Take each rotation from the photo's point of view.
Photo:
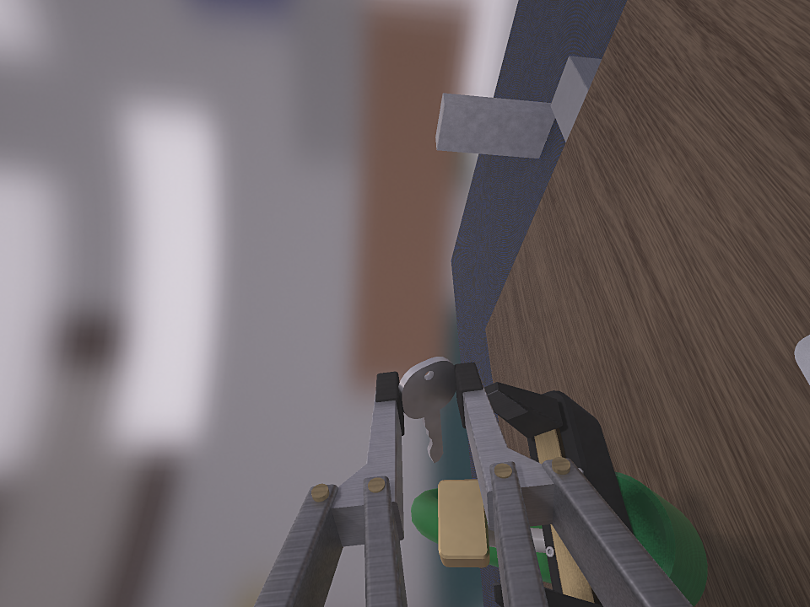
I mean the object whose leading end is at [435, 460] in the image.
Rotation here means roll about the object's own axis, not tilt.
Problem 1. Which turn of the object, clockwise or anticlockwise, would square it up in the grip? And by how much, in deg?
Clockwise, 27 deg
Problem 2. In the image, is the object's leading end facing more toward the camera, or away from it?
Away
